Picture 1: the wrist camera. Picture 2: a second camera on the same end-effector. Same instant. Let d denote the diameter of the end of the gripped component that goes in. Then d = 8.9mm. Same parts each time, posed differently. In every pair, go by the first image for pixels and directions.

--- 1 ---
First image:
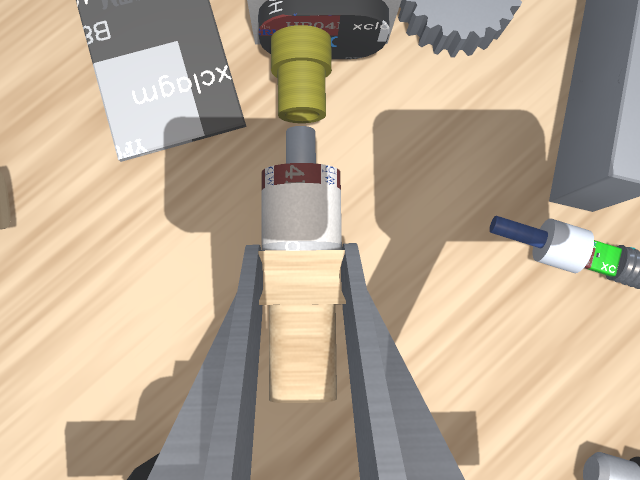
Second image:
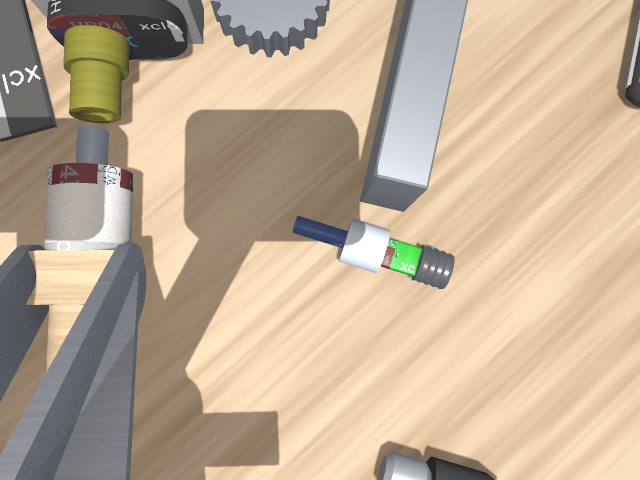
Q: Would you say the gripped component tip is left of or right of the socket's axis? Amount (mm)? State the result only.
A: left, 0.5 mm
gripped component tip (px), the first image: (300, 130)

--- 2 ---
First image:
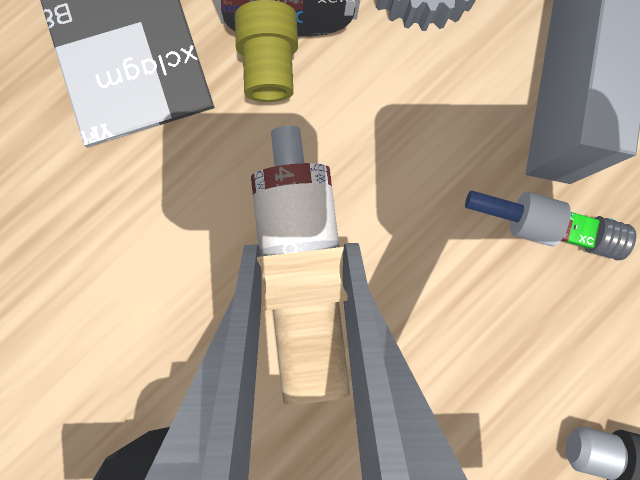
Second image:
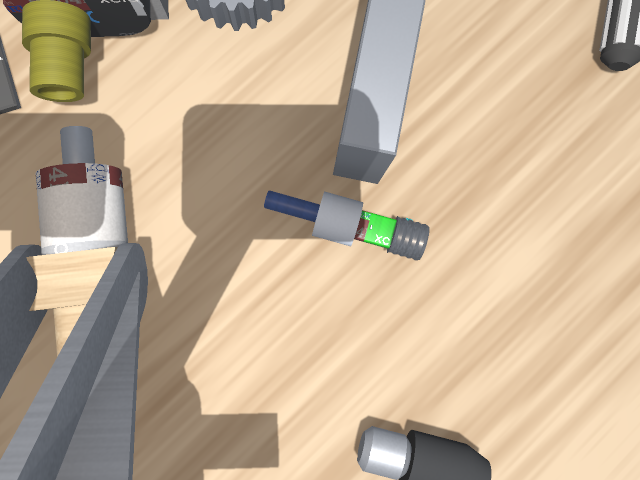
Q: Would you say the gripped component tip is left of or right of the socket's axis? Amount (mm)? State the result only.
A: right, 4.4 mm
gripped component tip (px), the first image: (285, 130)

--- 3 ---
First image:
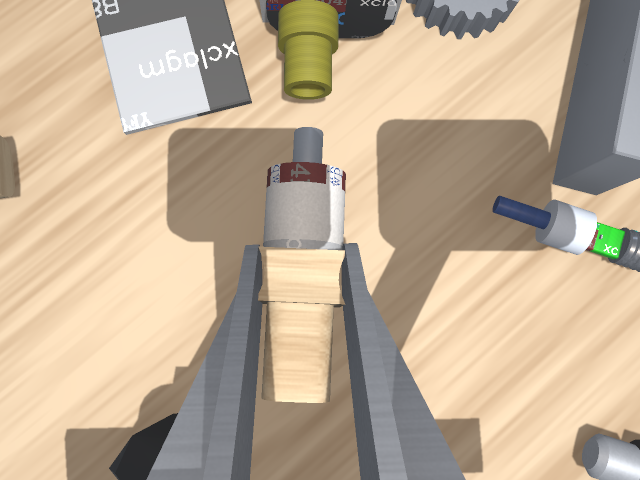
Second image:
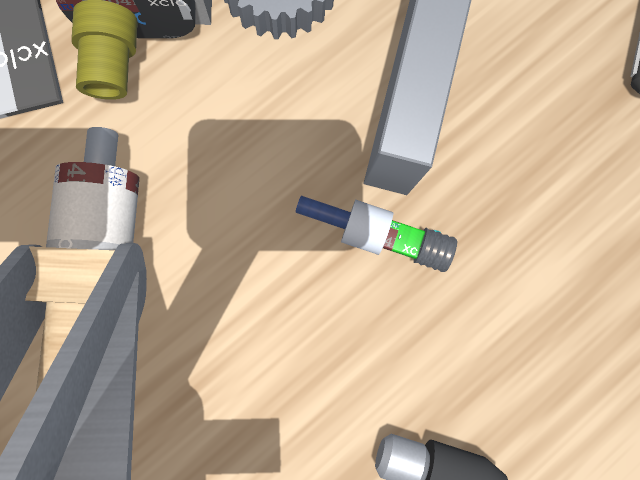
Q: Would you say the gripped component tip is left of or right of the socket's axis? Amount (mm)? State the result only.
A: right, 0.3 mm
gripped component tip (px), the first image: (308, 131)

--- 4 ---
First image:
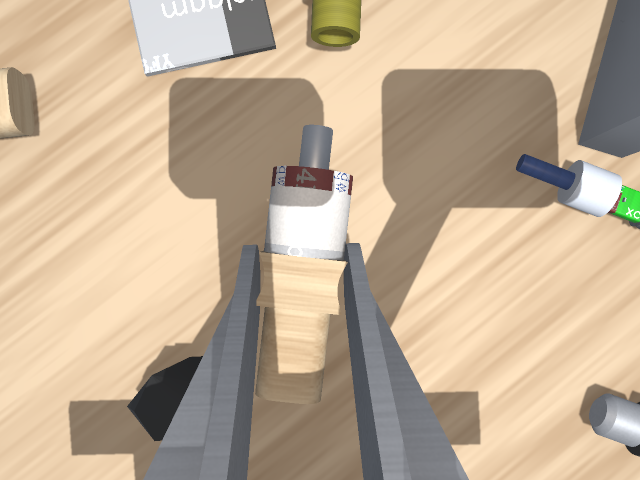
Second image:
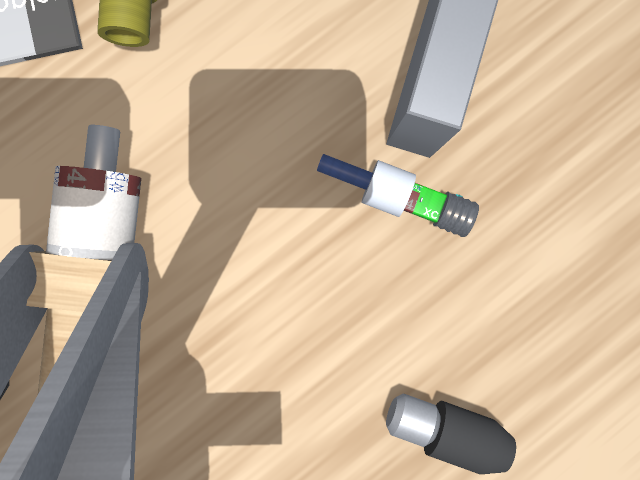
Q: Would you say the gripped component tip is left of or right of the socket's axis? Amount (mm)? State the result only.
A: left, 3.9 mm
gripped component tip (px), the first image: (318, 127)

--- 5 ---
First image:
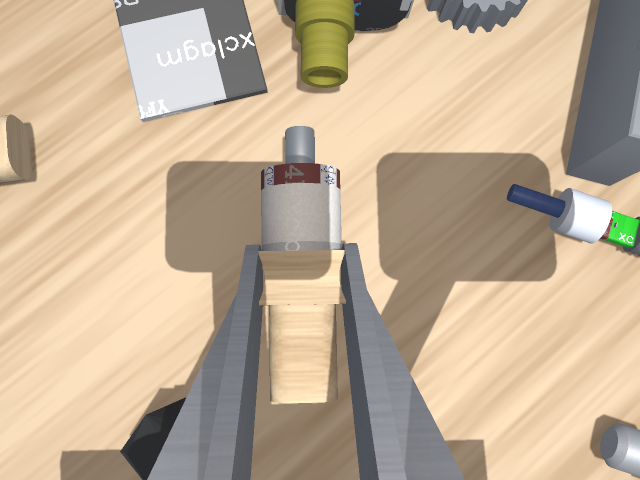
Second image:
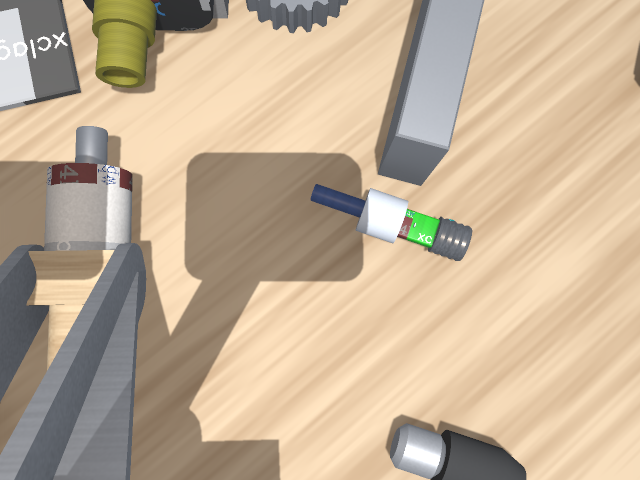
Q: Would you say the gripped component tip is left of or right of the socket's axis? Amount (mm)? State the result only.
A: left, 7.2 mm
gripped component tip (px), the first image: (299, 130)
